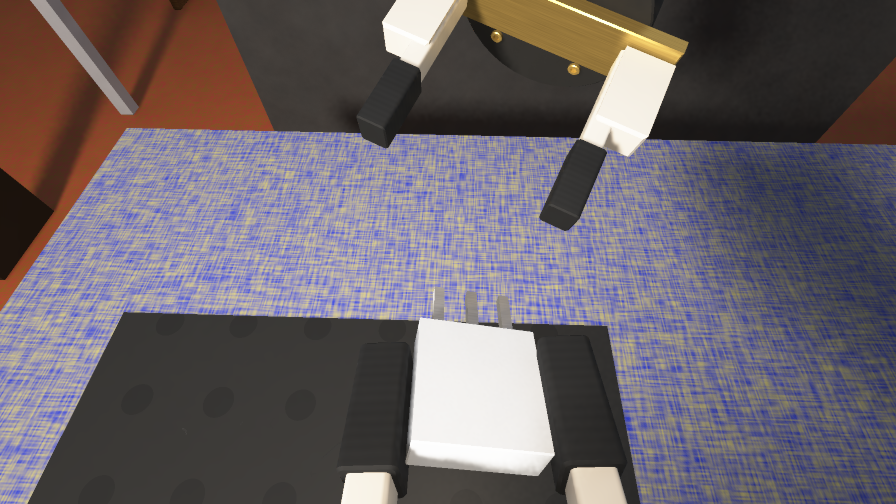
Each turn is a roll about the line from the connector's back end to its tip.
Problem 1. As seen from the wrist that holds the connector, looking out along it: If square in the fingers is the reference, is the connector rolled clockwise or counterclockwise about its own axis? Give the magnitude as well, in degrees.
Clockwise, 15 degrees

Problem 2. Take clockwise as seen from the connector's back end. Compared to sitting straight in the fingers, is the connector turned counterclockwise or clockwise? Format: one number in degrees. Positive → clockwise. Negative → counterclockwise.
15
